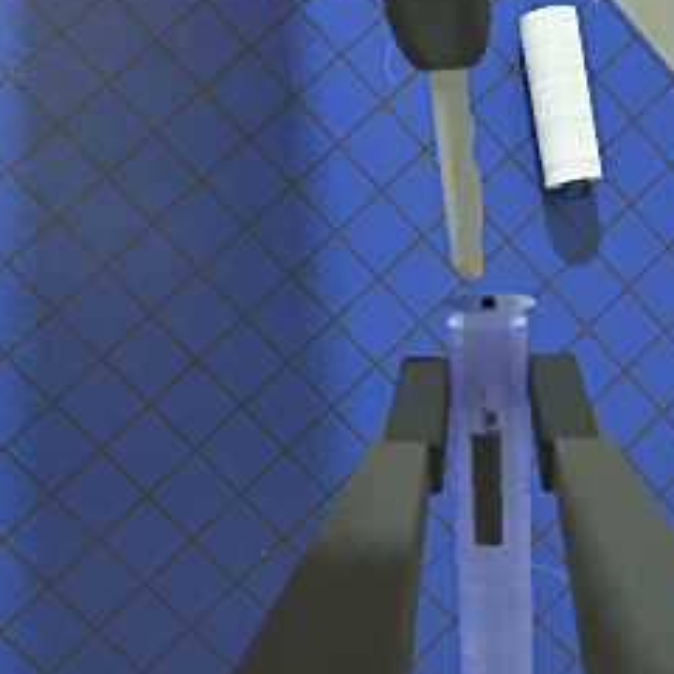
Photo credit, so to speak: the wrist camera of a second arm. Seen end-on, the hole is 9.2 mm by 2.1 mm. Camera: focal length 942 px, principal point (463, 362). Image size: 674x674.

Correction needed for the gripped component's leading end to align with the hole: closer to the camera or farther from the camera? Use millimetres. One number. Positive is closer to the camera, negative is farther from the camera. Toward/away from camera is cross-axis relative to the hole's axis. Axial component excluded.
-2.7
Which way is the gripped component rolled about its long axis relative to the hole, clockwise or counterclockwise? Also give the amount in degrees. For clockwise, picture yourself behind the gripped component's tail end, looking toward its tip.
clockwise, 25.4°
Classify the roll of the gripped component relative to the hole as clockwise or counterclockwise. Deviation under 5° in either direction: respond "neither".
clockwise
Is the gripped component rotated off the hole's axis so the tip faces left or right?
right
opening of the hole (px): (488, 302)
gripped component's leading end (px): (473, 277)
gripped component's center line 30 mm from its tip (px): (449, 73)
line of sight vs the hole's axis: 77.8°
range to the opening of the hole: 14.8 cm
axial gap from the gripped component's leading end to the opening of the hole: 4.6 mm
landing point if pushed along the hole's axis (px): (474, 307)
